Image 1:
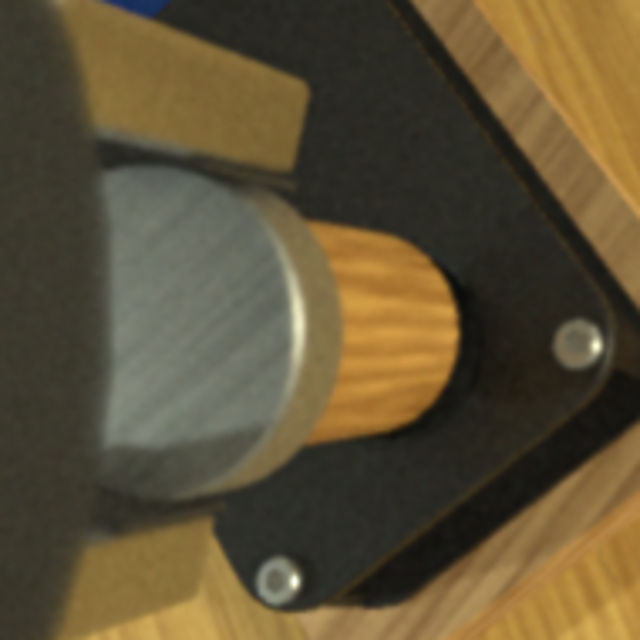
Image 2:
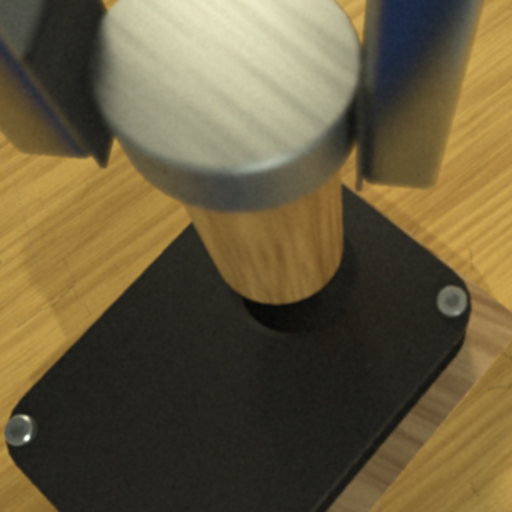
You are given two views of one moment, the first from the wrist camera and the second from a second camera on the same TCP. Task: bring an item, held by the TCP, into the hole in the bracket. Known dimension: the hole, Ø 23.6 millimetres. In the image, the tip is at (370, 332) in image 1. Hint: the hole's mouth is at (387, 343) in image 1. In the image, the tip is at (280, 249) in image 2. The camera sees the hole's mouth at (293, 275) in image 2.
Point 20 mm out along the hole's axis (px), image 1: (306, 314)
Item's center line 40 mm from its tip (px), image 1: (188, 331)
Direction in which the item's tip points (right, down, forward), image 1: [0.31, 0.00, 0.95]
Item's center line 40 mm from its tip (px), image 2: (240, 99)
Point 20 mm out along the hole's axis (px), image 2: (262, 238)
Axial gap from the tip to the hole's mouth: 9 mm
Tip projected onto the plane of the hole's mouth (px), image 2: (292, 264)
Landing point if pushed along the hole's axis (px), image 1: (403, 344)
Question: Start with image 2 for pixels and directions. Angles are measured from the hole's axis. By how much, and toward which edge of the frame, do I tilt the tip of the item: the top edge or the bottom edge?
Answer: 6° toward the top edge
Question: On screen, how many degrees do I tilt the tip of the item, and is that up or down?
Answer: 6°, up
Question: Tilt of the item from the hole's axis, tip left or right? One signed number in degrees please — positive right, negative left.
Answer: -9
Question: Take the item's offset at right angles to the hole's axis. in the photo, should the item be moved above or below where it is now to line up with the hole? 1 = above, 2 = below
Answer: 2
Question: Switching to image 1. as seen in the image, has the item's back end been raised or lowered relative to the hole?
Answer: it's been lowered.
